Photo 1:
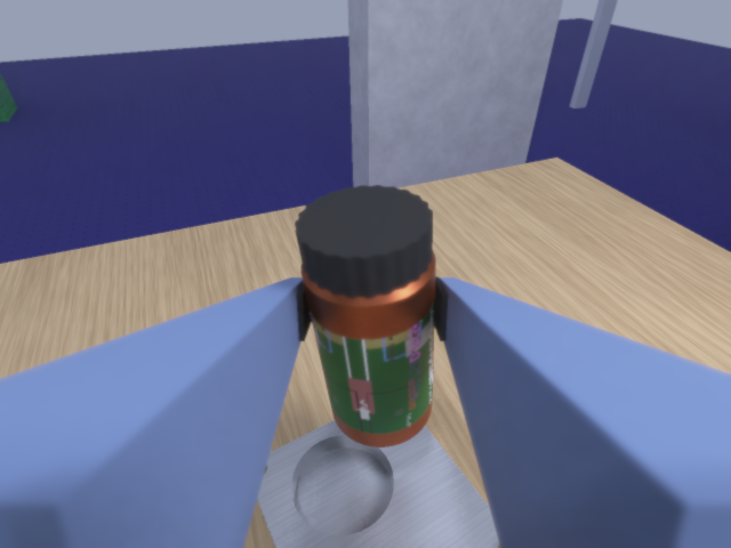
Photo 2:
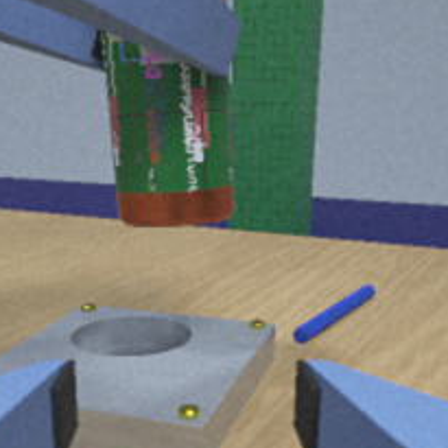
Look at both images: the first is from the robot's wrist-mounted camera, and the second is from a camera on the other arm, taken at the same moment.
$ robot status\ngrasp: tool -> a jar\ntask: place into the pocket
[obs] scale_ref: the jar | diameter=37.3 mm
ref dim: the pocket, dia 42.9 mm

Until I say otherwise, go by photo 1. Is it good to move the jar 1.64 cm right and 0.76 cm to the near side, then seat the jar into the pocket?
Not yet. That move goes the wrong way. Tilt the jar's upper end 4° right, pivoting on its lower end. Move the jar 1.64 cm left and 0.76 cm to the near side. Then push it straight in.

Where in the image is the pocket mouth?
(342, 480)

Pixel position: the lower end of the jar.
(382, 404)

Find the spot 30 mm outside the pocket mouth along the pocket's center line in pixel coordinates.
(339, 441)

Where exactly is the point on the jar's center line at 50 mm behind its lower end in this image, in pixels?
(372, 306)

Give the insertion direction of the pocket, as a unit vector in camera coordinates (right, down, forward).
[0.00, 0.77, 0.63]

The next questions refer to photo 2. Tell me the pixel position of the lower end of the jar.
(177, 219)

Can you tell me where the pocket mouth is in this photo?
(131, 334)

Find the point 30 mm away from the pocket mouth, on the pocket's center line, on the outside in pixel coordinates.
(128, 250)

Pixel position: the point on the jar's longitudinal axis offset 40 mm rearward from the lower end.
(168, 85)

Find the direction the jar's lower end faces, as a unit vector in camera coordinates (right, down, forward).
[0.06, 0.94, 0.34]

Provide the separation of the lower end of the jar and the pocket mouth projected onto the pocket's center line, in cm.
4.14 cm

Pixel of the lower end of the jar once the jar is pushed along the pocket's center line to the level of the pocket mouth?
(178, 341)

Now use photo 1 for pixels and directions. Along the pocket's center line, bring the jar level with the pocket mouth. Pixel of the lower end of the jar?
(380, 461)

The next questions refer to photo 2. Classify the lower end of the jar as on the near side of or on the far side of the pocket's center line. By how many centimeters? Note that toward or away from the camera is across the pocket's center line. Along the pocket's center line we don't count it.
Near side, 0.77 cm

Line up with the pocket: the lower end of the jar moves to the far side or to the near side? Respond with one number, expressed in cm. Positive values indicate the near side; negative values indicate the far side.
-0.77
